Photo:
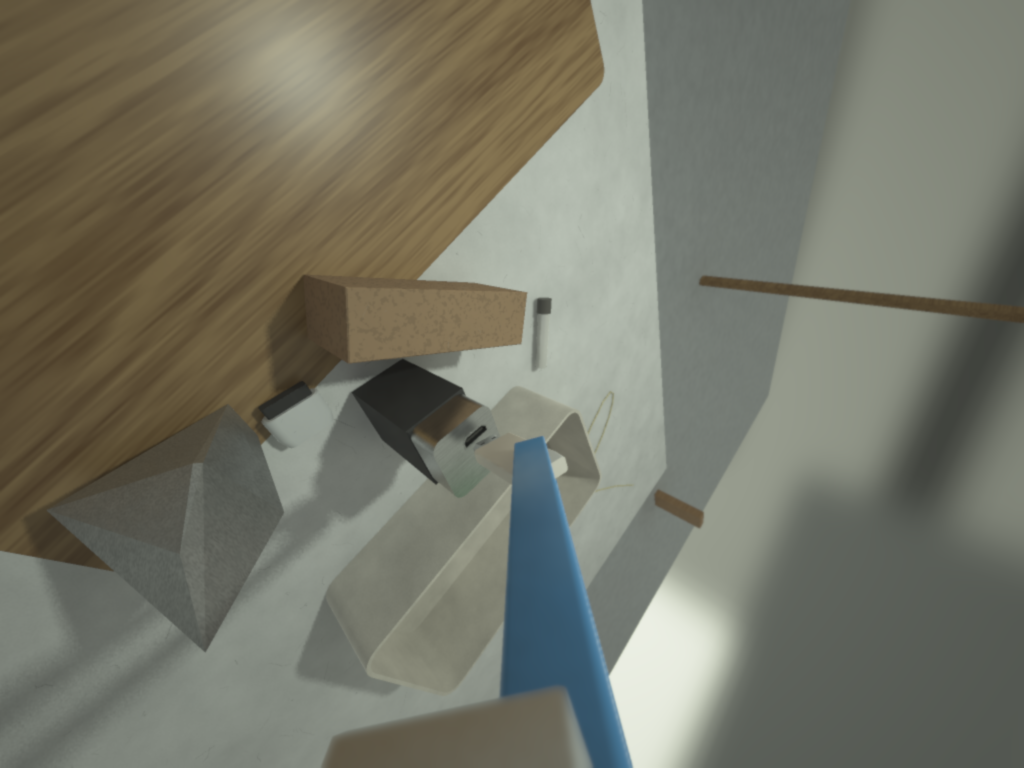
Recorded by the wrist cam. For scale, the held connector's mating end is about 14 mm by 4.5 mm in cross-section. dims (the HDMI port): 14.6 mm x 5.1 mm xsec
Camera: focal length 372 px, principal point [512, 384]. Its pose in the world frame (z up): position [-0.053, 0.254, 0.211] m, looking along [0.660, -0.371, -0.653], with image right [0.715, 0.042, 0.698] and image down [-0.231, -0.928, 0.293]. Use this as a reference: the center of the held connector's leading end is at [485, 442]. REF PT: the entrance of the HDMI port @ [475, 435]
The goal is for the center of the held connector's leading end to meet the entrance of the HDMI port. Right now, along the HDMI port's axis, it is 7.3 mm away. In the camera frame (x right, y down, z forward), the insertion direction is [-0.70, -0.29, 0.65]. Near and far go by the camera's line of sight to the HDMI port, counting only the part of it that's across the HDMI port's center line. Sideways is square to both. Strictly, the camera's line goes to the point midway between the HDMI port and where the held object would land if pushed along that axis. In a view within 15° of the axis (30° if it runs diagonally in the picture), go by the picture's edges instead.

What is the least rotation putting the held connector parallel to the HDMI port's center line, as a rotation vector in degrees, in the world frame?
[14, 13, 0]

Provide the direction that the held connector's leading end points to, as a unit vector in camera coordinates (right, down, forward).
[-0.51, -0.10, 0.86]

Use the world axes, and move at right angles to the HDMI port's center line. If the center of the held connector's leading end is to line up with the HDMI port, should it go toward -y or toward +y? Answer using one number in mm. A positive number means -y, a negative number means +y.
-1

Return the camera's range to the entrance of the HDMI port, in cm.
18.8 cm

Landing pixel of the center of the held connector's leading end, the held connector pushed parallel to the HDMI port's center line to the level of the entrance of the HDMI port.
[476, 437]

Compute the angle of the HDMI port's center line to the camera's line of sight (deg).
48

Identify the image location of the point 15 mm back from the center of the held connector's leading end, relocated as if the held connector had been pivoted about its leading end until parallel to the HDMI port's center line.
[506, 455]

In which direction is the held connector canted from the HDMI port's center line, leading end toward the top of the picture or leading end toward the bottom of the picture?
down

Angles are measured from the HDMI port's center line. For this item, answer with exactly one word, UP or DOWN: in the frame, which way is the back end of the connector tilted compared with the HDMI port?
UP

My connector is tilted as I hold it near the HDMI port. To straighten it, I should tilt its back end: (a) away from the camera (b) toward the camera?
a

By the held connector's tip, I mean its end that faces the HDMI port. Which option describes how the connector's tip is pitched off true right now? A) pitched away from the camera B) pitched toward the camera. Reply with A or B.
A

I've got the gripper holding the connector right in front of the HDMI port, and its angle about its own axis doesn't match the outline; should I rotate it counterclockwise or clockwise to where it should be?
Rotate it 11° counterclockwise.

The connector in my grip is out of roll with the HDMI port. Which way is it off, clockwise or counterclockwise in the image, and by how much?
Clockwise, by 11°.

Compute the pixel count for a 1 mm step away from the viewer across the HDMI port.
1.3

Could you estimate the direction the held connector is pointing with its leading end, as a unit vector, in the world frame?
[0.22, -0.25, -0.94]

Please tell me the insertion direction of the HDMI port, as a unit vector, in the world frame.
[0.00, 0.00, -1.00]

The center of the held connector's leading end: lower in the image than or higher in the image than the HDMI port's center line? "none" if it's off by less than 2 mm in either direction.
none
